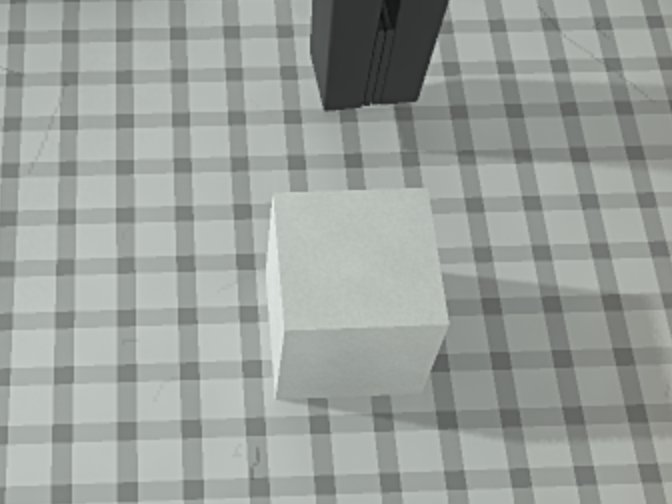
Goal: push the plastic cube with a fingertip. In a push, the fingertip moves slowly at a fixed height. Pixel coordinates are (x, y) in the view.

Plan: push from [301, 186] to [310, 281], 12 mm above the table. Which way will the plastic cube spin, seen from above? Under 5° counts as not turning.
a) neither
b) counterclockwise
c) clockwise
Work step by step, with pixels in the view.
In the view, it goes mostly down.
The center of mass is at [349, 296]. Projected to the push's height, it's at [347, 307].
The push's line passes left of the center of mass.
Pushing down, left of the center of mass, turns it counterclockwise.
Answer: b
